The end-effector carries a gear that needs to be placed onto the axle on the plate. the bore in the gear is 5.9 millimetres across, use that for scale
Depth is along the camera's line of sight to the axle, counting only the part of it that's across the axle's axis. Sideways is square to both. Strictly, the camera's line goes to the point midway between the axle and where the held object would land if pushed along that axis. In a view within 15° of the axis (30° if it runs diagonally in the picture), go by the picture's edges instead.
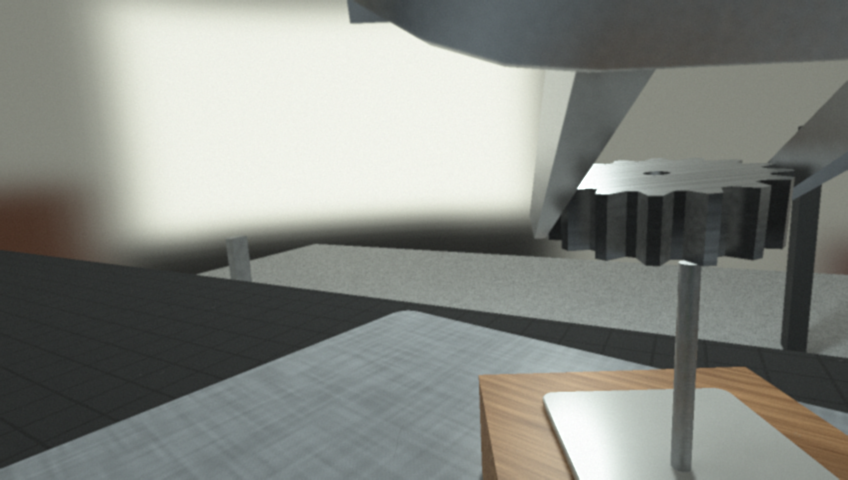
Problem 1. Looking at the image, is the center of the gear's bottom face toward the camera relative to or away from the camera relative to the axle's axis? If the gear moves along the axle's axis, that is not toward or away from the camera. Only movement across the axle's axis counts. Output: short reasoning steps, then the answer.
Lower end at (653, 230), axle at (690, 262)
Gap along the axis ≈ 11.0 mm
Pushed straight on, it lands at (652, 274)
Its miss has a component of 13.4 px toward the camera
Scale that way ≈ 0.86 px/mm
Offset = 13.4 / 0.86 = 15.6 mm
So: Toward
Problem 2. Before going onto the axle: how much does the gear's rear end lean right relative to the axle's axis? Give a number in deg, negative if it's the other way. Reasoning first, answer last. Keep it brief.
Lower end at (653, 230)
10 mm back along its center line: (655, 191)
If it were straight, that would be at (655, 190)
The difference has a component of 0.7 px right
At about 4.63 px/mm, that's 0.7 / 4.63 = 0.2 mm
Its rear end leans asin(0.2 / 10) = 1° that way, so its lower end points left
So: 1
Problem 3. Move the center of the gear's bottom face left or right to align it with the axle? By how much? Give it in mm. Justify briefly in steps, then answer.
Lower end at (653, 230), axle at (690, 262)
Gap along the axis ≈ 11.0 mm
Pushed straight on, it lands at (652, 274)
Its miss has a component of 37.0 px left
Scale that way ≈ 4.37 px/mm
Offset = 37.0 / 4.37 = 8.5 mm
So: 8.5 mm right
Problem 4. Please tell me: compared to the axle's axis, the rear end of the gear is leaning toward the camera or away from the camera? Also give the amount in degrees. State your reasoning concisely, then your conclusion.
If it were straight, the gear would be seen about 81° from end-on
It's seen about 74° from end-on
Its rear end leans 81 - 74 = 7° toward the camera, so its lower end points away from the camera
So: 7° toward
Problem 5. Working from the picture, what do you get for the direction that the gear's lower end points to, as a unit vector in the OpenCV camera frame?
[0.10, 0.96, 0.27]
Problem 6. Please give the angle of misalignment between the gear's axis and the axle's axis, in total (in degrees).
7
